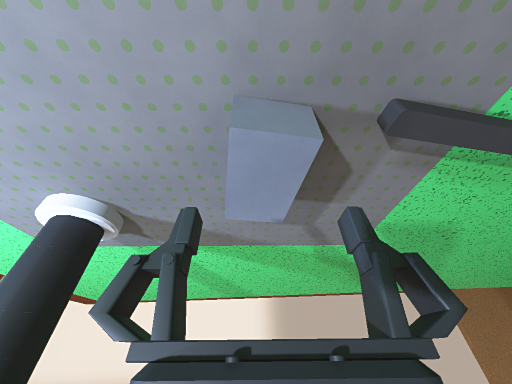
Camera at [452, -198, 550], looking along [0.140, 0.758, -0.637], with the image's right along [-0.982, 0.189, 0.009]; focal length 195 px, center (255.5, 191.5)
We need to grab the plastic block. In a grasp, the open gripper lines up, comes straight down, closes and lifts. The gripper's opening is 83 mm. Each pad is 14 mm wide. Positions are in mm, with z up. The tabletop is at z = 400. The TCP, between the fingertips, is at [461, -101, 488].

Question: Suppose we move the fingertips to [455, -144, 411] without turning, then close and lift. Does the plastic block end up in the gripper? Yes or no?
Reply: No

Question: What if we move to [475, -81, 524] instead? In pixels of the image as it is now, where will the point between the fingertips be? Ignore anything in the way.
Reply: [254, 291]

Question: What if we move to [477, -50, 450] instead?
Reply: [258, 211]
